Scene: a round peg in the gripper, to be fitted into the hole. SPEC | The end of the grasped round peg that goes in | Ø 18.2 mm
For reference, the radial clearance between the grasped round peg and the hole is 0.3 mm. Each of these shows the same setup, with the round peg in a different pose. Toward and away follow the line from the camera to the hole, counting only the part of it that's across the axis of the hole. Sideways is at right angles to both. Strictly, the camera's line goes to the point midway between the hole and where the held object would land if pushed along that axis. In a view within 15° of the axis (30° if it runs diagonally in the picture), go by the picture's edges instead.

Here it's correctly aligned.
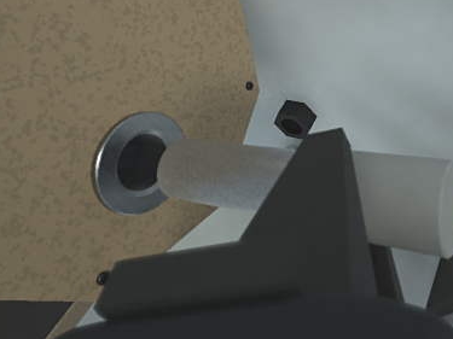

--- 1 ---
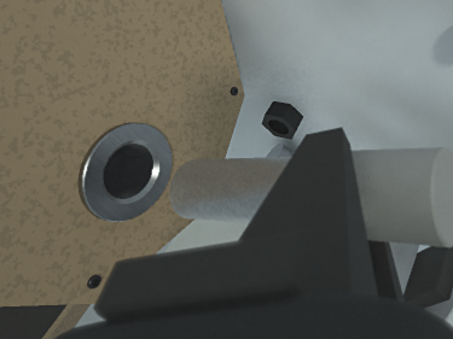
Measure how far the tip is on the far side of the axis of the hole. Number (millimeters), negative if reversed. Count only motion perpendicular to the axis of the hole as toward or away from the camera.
2.9
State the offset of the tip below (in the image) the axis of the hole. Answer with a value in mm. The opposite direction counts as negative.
1.9
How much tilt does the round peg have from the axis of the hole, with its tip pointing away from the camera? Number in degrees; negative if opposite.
6
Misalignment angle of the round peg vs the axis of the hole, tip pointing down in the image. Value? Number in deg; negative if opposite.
5

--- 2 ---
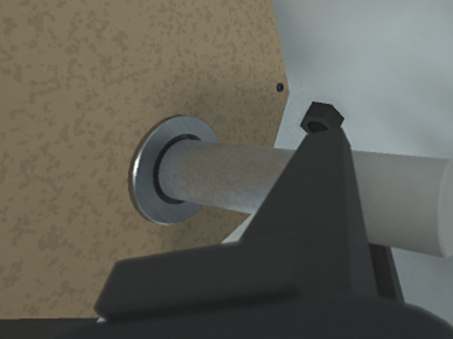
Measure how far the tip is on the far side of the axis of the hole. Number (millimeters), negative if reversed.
0.2
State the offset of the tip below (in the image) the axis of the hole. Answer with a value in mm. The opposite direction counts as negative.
0.0
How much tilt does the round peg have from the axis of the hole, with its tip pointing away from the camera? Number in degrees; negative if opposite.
1
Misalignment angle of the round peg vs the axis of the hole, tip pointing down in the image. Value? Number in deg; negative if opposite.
0

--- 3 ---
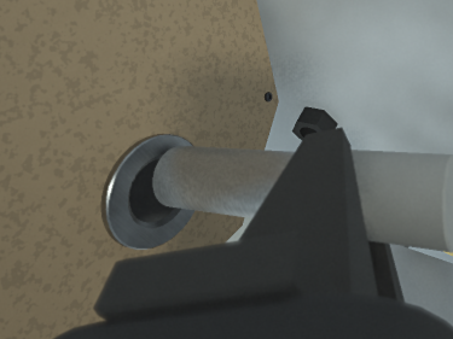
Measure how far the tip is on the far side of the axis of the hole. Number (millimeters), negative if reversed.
2.5
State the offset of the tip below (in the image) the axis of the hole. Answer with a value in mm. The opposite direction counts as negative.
-5.0
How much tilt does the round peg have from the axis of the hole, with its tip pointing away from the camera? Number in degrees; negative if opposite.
-1
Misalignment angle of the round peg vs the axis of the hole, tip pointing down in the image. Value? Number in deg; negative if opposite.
3

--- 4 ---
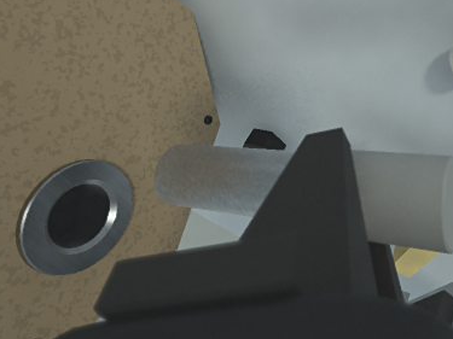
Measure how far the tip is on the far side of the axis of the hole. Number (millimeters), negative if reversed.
7.6
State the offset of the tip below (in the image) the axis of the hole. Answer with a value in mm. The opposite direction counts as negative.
-16.5
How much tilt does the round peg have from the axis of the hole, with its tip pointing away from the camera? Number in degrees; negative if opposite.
0
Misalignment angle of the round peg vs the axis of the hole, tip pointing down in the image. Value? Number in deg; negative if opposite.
1

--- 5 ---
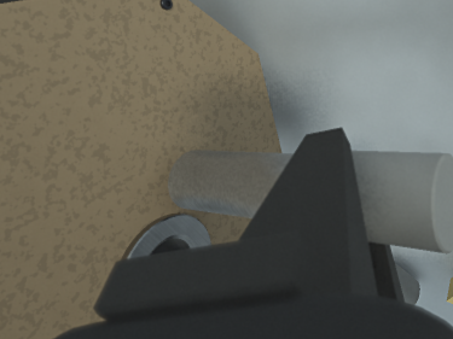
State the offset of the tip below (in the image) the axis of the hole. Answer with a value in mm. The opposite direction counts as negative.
-27.1
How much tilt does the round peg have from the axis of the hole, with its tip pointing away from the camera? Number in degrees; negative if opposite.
3
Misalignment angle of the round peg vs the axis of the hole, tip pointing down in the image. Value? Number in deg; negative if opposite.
1

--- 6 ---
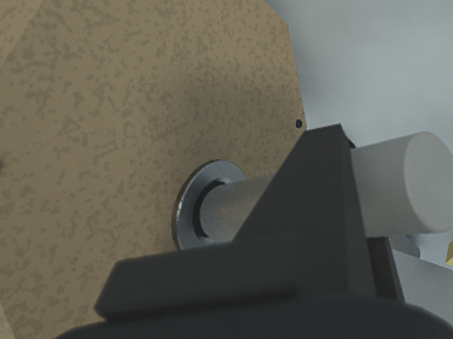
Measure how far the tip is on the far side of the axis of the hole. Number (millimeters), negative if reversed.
-1.7
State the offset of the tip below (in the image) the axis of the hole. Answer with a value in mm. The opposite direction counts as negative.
0.4
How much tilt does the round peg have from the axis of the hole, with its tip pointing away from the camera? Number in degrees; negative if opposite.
20
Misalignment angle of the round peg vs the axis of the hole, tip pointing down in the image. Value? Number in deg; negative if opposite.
10
